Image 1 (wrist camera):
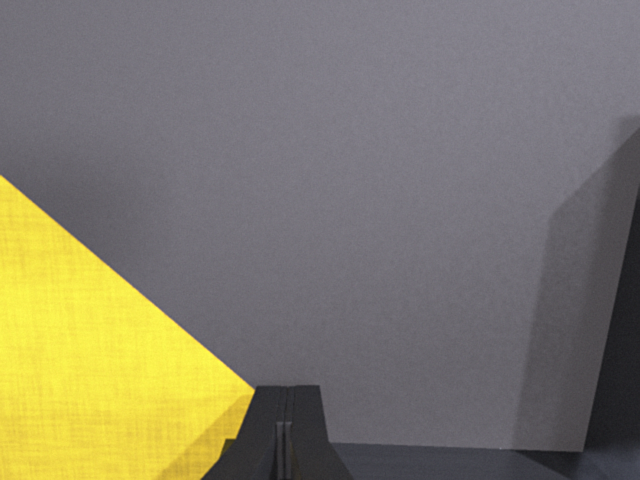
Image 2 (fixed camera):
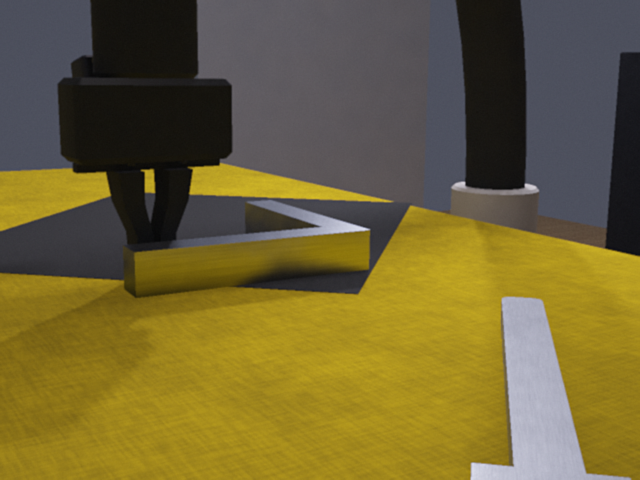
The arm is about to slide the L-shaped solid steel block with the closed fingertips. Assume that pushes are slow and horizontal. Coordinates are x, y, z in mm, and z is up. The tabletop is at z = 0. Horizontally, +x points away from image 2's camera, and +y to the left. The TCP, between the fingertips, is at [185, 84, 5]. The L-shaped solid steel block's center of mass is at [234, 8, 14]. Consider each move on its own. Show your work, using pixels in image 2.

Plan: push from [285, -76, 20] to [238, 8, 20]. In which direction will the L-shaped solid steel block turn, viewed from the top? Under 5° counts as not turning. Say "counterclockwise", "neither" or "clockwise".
Center of mass: [272, 244]
Path: [385, 225] to [273, 235]
Looking along the push, its line passes 3 mm right of the center of mass.
That leaves almost no lever to turn it.
Answer: neither

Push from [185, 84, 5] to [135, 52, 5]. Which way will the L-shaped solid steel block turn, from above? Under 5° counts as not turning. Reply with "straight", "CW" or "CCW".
Center of mass: [272, 244]
Path: [152, 271] to [190, 291]
Looking along the push, its line passes 90 mm right of the center of mass.
Pushing on the right turns it counterclockwise.
Answer: CCW

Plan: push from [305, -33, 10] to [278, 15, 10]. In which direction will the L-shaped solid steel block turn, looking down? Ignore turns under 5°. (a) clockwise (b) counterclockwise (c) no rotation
Center of mass: [272, 244]
Path: [328, 232] to [266, 238]
Looking along the push, its line passes 42 mm right of the center of mass.
Pushing on the right turns it counterclockwise.
Answer: b

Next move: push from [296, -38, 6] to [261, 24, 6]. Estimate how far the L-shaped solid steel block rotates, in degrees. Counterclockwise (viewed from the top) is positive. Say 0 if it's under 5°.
Center of mass: [272, 244]
Path: [336, 239] to [253, 247]
Looking along the push, its line passes 31 mm right of the center of mass.
Pushing on the right turns it counterclockwise.
Answer: 18

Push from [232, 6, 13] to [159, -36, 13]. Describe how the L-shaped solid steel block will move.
Center of mass: [272, 244]
Path: [275, 246] to [336, 270]
Looking along the push, its line passes 1 mm left of the center of mass.
That leaves almost no lever to turn it.
Answer: It slides along with almost no turn.

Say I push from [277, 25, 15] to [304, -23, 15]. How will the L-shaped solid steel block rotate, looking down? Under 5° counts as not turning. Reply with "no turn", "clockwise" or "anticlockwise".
Center of mass: [272, 244]
Path: [254, 231] to [316, 226]
Looking along the push, its line passes 45 mm left of the center of mass.
Pushing on the left turns it clockwise.
Answer: clockwise
